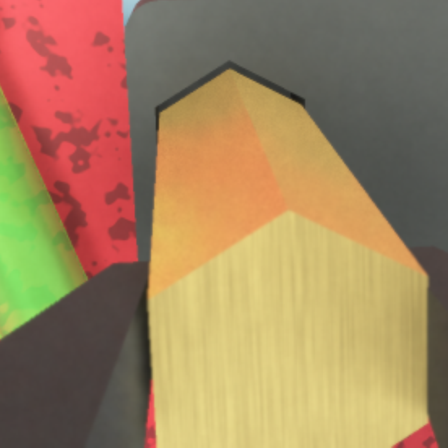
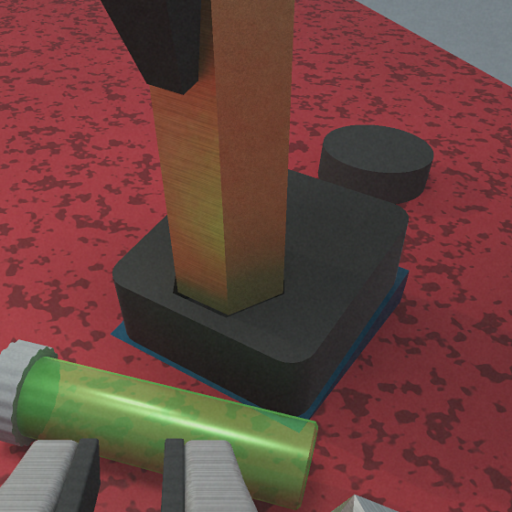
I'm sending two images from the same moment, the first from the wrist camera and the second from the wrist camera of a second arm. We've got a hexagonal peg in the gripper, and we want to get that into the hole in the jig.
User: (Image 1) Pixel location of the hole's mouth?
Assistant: [232, 145]
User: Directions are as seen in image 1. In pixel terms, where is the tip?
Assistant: [232, 148]
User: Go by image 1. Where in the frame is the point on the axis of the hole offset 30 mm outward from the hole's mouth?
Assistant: [242, 182]
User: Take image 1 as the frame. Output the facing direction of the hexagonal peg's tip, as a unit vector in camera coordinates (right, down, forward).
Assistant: [-0.12, -0.16, 0.98]
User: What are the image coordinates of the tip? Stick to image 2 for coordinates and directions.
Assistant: [231, 271]
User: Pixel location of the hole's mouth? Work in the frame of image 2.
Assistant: [229, 270]
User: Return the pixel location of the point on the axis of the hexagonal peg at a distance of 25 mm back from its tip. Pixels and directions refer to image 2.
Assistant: [228, 212]
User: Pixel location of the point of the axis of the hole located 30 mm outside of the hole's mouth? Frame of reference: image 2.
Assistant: [225, 199]
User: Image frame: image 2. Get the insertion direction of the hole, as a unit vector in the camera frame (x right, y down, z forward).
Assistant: [0.09, 0.63, 0.77]
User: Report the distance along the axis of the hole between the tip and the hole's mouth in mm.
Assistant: 0.2 mm
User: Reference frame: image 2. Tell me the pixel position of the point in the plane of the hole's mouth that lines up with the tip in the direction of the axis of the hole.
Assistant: [231, 271]
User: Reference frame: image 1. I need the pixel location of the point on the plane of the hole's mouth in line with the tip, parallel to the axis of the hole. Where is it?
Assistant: [232, 148]
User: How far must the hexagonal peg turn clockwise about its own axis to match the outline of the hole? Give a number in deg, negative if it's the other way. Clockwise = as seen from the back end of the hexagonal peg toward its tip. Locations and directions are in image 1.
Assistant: 0
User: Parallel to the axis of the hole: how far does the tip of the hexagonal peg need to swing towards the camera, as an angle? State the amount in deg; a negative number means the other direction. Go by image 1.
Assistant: 0
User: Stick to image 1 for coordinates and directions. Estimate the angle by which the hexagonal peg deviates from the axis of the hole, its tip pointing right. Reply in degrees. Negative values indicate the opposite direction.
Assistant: 0
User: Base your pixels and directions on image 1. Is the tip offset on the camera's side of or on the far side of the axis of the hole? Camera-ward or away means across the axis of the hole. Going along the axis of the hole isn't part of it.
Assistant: far side
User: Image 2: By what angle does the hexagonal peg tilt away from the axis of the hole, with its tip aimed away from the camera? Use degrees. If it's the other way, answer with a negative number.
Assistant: 0
